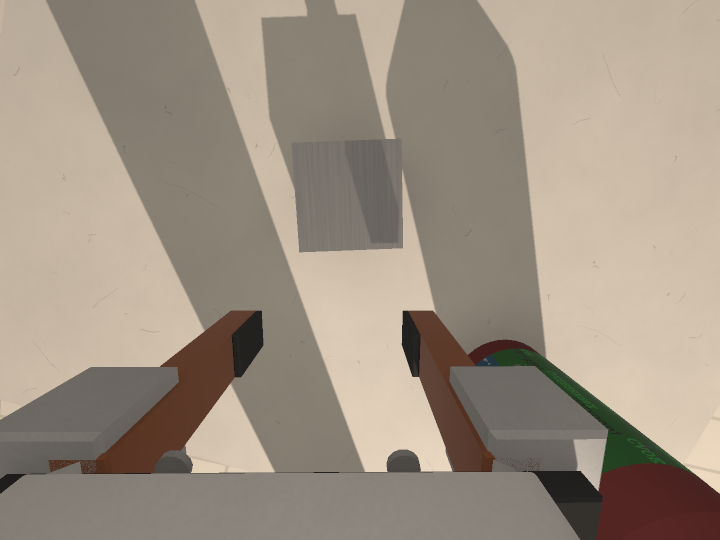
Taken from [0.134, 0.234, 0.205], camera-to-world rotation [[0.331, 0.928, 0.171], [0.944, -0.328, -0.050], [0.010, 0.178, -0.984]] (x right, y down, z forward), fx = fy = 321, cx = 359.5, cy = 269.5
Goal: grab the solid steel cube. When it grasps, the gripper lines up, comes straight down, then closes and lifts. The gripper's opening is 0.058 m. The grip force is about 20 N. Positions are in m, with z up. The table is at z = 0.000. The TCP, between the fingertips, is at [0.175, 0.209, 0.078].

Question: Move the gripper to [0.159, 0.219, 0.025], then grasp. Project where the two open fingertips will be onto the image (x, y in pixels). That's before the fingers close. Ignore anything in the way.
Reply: [296, 263] and [398, 263]

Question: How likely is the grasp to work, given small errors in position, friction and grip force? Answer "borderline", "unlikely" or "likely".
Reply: unlikely

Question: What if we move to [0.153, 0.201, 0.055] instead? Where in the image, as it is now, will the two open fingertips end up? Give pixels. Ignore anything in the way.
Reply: [244, 274] and [366, 274]

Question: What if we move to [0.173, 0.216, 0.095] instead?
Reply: [264, 332] and [424, 332]

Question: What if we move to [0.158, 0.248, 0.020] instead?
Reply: [342, 243] and [442, 243]

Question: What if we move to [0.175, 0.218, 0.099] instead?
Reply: [269, 341] and [434, 340]
